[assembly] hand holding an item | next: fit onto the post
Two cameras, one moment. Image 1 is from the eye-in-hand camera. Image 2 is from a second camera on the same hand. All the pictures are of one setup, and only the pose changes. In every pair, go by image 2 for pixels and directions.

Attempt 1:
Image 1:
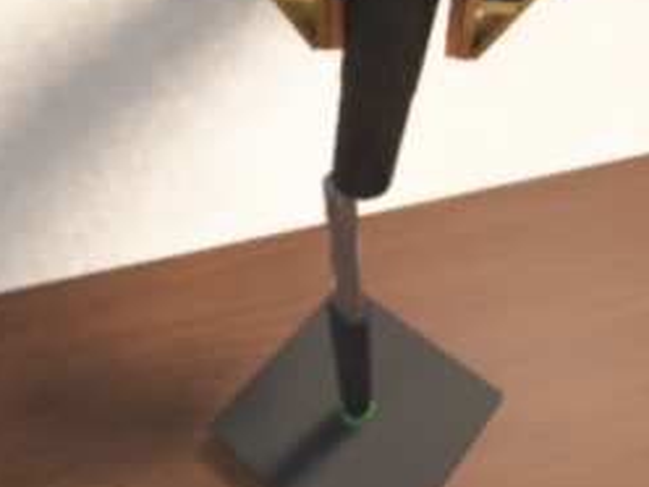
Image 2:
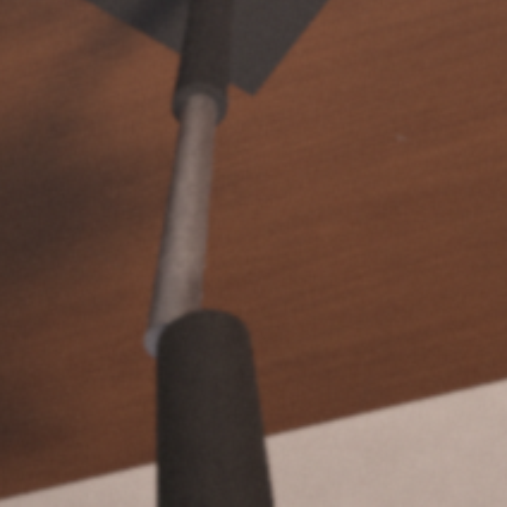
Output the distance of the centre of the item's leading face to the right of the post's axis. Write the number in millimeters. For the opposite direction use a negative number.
4

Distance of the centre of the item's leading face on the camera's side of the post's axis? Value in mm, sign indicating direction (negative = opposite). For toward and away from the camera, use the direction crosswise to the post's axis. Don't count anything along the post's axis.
1

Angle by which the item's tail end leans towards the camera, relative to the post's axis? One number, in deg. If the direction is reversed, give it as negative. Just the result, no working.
1

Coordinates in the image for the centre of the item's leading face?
(203, 343)

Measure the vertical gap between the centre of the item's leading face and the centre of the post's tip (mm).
1

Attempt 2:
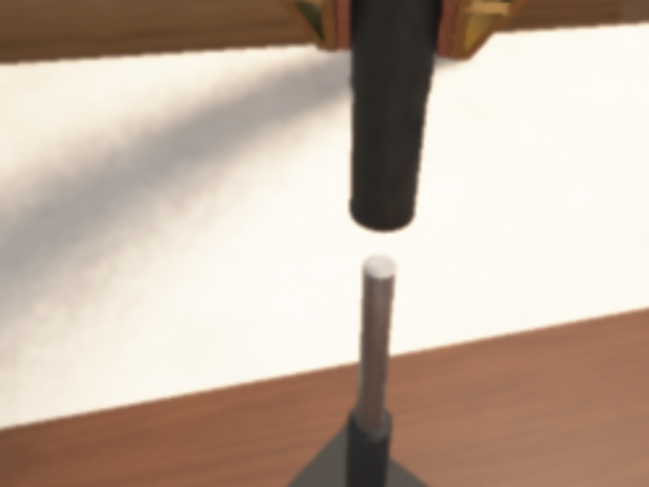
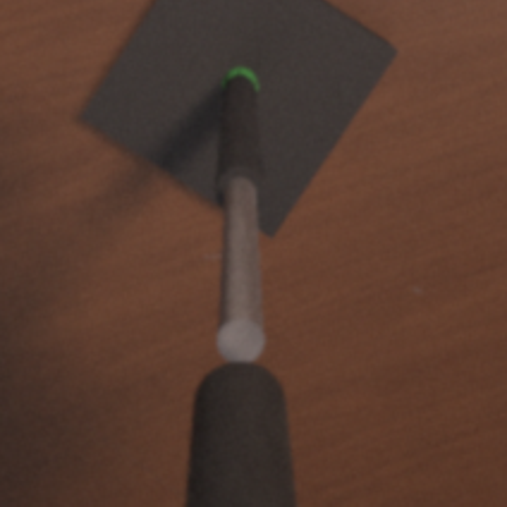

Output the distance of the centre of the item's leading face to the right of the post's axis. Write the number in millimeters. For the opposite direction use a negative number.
0

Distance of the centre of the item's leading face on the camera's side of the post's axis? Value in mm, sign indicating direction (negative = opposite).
0

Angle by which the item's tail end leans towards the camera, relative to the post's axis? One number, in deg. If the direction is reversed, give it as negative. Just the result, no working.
0

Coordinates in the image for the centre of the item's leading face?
(239, 404)

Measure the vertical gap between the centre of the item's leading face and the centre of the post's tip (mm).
12

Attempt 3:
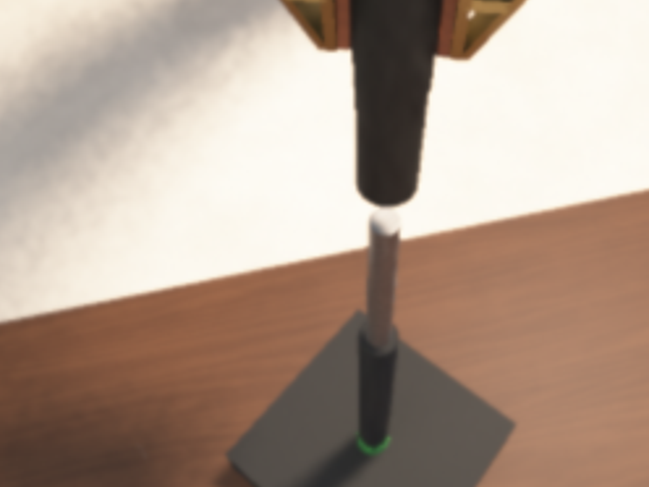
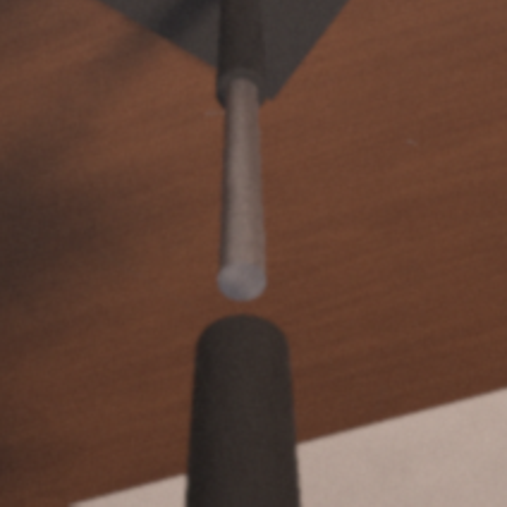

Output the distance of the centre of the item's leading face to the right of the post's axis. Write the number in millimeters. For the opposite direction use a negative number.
0

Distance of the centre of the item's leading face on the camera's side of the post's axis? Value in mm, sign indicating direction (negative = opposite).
0

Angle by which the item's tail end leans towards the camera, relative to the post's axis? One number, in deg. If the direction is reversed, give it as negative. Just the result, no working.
0

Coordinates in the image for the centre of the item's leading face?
(242, 349)

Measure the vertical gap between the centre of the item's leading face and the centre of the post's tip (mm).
11
